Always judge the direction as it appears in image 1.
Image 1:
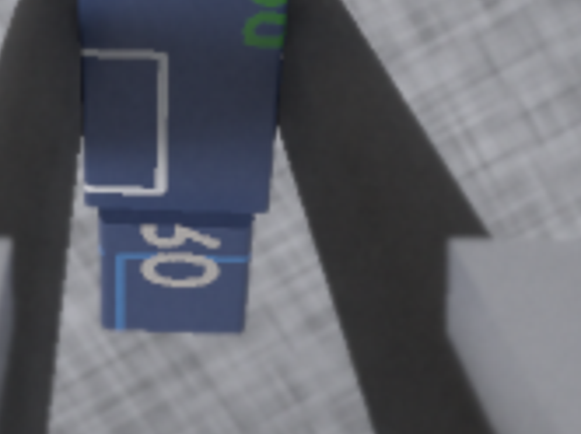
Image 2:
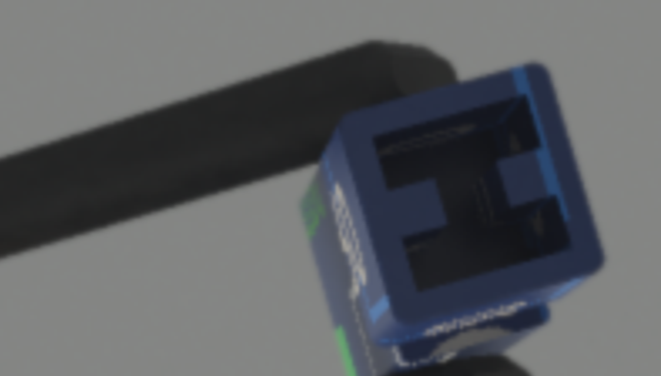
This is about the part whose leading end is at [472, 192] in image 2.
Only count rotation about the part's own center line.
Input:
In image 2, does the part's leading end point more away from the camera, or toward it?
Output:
toward
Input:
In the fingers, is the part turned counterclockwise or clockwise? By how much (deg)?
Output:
2° clockwise
